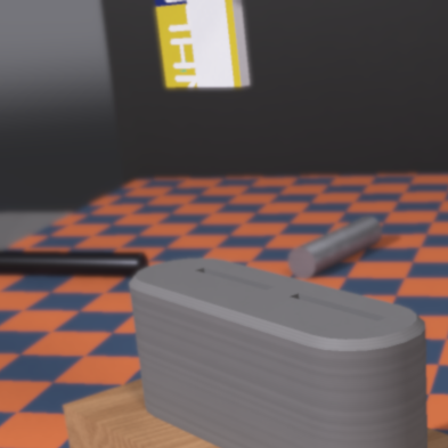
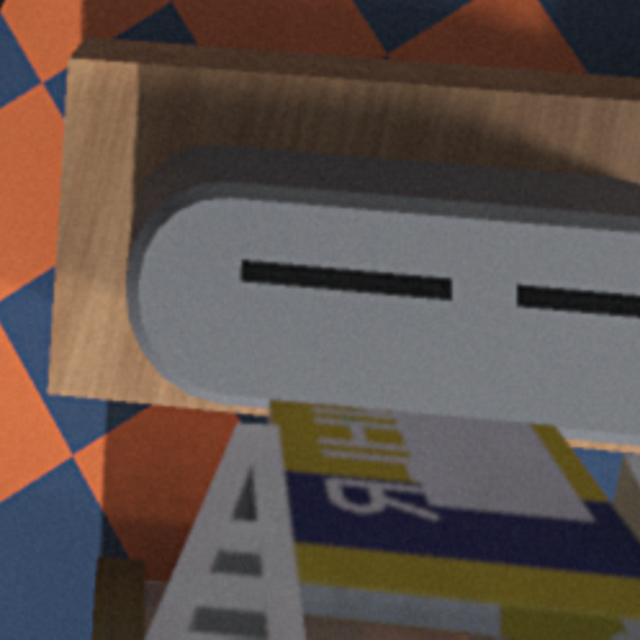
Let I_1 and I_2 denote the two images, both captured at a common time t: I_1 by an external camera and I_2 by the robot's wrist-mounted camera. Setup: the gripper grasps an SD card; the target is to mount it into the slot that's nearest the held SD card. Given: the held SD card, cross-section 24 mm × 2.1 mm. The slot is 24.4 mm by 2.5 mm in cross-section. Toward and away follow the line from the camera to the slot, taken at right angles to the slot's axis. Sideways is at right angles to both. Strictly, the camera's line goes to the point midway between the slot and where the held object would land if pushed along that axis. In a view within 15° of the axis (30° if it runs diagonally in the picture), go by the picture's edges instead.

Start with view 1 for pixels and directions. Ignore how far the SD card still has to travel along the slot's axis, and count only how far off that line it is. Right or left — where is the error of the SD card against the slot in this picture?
Left
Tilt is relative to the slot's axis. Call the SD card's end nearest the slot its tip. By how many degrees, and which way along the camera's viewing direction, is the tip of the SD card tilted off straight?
2° toward the camera
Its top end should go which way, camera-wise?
Toward the camera.
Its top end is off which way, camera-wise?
Away from the camera.
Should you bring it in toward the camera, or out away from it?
Out away from it
